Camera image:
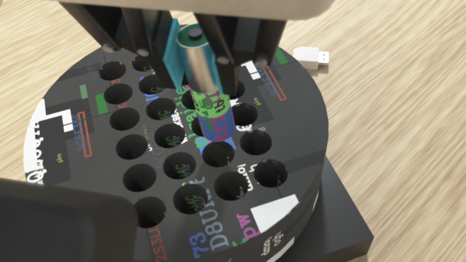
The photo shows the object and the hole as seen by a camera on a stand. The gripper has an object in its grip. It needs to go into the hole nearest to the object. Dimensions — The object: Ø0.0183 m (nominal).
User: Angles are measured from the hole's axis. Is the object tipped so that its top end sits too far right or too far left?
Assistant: left
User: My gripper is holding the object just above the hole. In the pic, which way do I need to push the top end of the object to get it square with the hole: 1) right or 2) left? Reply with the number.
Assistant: 1
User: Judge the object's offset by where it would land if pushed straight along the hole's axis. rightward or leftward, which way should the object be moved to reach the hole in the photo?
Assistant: leftward
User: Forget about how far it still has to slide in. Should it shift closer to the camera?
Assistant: Yes
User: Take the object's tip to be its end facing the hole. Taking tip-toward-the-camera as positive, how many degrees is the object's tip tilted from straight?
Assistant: 1.8 degrees
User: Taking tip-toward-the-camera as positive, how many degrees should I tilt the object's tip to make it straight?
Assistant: -1.8 degrees
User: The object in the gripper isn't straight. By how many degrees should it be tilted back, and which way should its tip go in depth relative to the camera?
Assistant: 1.8°, tip away from the camera
